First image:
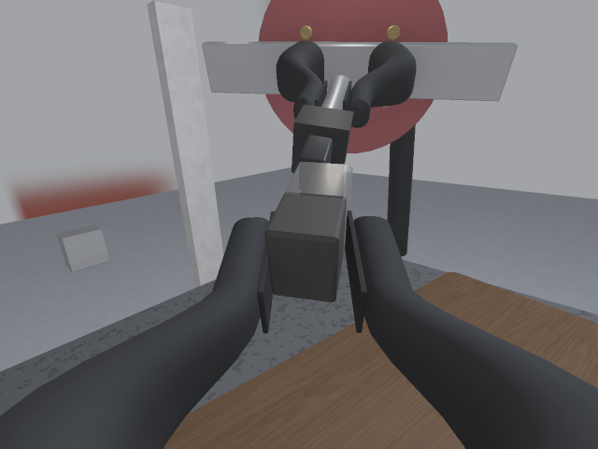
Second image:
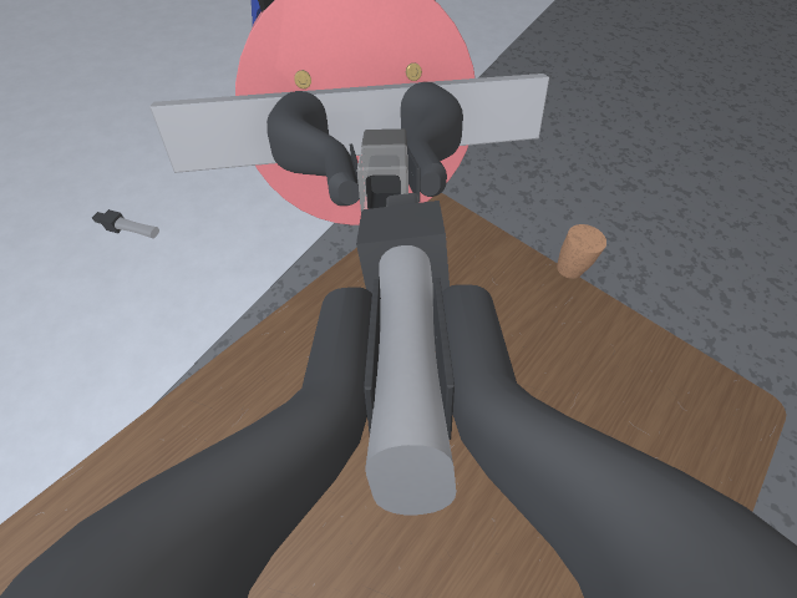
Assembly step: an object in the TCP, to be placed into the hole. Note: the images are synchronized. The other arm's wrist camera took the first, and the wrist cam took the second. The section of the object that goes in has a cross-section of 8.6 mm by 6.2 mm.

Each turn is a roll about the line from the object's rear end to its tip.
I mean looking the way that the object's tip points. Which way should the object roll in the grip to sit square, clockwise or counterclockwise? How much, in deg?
clockwise, 5.9°

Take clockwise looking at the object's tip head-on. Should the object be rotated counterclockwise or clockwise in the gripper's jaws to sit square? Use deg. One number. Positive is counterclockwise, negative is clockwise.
5.9
